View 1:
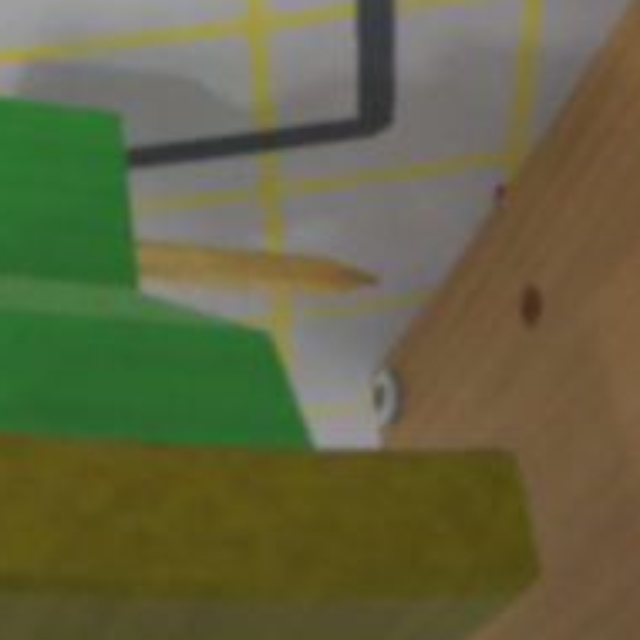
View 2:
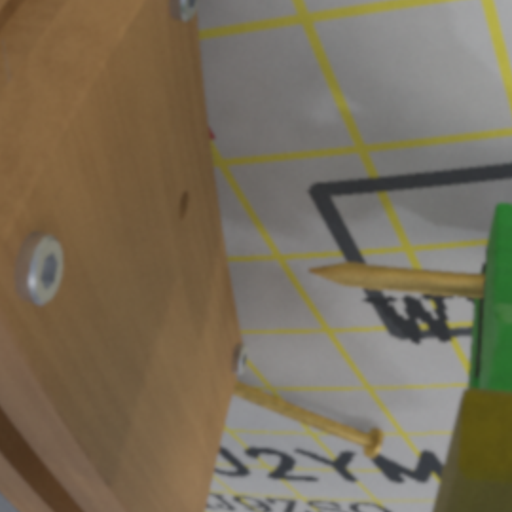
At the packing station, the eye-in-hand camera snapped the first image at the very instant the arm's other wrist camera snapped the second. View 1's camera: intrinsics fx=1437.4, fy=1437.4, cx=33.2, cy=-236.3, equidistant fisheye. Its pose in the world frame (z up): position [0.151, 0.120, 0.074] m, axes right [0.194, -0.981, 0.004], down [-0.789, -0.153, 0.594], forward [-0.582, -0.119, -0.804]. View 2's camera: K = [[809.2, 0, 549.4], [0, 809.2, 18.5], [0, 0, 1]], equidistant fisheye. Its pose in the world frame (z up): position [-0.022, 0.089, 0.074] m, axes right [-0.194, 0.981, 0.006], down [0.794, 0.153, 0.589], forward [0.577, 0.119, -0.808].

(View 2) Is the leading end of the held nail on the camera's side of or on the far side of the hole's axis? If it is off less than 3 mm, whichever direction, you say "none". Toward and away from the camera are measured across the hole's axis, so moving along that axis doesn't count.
Far side

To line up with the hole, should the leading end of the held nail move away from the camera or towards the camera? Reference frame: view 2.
Towards

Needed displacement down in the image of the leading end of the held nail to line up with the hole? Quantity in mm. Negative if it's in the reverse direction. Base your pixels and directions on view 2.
-5.2

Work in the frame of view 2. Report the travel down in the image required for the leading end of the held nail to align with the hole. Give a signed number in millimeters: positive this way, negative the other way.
-5.2

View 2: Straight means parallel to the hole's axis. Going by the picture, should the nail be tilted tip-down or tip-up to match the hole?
tip-up

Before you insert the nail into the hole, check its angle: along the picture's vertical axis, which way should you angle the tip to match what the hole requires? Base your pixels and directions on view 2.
Up
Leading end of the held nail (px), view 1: (380,281)
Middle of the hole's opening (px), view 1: (530,306)
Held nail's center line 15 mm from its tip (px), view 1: (189,265)
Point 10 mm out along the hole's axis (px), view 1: (424,303)
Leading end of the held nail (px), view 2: (308,270)
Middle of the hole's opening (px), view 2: (183,205)
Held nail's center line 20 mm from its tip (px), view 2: (463,284)
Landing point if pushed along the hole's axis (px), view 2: (185,246)
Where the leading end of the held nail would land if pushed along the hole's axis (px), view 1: (568,287)
